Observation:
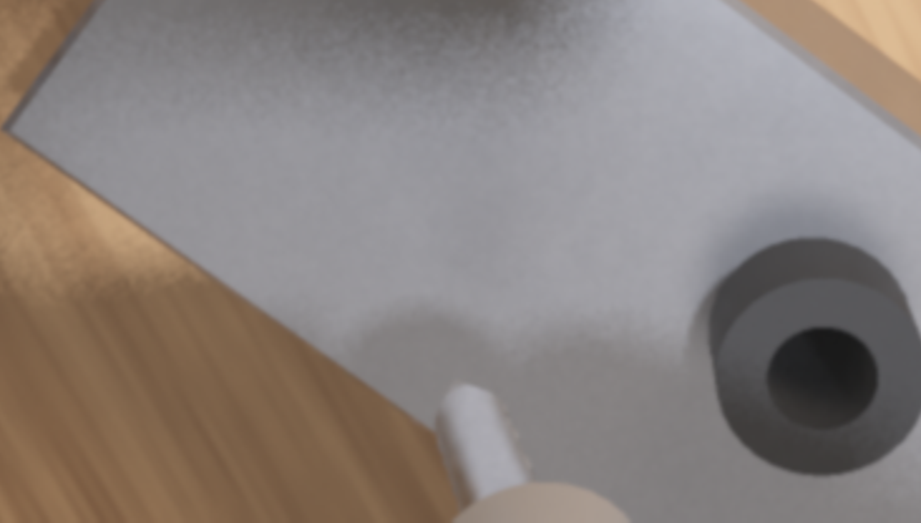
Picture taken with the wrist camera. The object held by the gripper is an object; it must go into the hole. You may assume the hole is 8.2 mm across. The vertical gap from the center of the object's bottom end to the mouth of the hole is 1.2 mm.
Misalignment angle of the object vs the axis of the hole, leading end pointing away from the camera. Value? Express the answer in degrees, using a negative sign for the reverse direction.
4
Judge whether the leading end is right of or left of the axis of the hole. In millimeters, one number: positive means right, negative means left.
-27
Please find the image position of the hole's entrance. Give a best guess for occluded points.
(822, 378)
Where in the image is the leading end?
(456, 385)
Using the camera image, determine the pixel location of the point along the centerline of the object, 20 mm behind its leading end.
(498, 496)
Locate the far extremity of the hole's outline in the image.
(824, 429)
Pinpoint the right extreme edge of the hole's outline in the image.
(878, 375)
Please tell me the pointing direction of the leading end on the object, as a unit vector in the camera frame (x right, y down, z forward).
[-0.16, -0.12, 0.98]
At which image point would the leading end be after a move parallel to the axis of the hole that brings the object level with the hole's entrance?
(457, 378)
